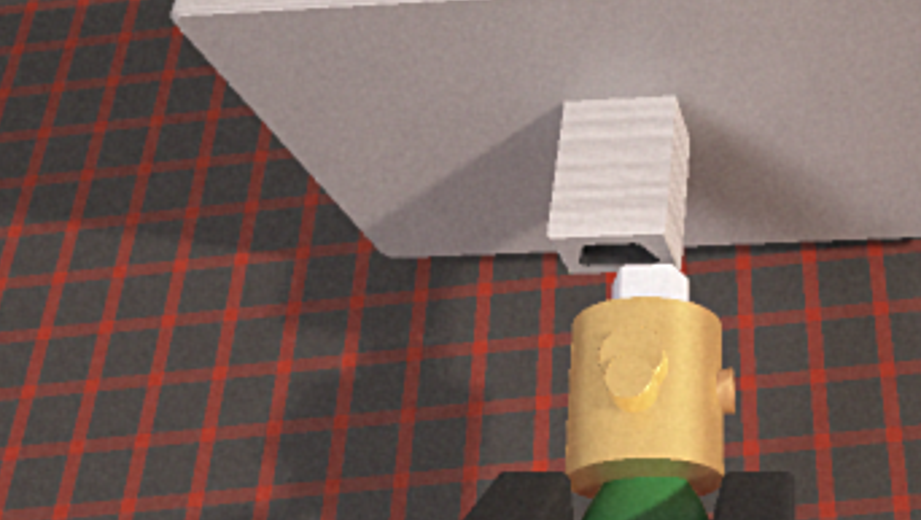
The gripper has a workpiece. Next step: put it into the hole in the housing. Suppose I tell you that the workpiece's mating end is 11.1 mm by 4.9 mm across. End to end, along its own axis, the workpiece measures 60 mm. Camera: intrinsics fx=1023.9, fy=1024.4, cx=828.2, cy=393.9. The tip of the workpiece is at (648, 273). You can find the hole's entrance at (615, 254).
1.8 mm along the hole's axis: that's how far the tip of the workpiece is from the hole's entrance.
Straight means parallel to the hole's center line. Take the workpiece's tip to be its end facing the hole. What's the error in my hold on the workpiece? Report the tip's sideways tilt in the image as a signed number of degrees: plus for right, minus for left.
-3°

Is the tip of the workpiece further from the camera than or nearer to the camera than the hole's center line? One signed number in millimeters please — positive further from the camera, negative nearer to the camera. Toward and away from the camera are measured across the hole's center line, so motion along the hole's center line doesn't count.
+1
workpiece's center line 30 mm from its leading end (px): (645, 466)
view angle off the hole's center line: 59°
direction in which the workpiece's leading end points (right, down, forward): [-0.06, -0.91, 0.41]
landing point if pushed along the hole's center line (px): (649, 262)
